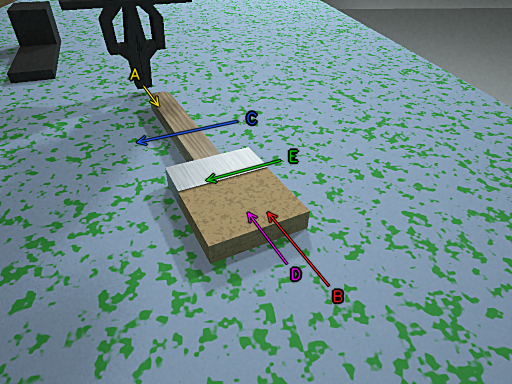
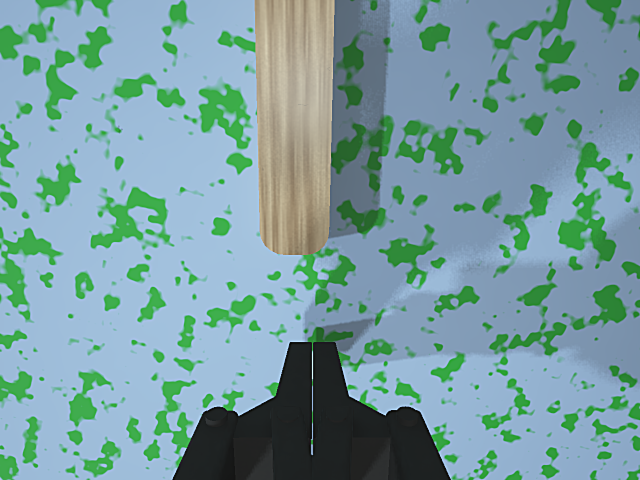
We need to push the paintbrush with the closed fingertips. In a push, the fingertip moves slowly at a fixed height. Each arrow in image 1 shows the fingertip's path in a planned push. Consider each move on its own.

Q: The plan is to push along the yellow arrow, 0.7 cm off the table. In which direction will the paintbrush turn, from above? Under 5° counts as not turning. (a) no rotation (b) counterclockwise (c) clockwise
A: a

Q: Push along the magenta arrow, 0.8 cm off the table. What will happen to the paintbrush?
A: It slides along with almost no turn.

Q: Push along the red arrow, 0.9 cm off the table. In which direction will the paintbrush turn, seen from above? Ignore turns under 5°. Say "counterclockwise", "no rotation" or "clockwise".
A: no rotation
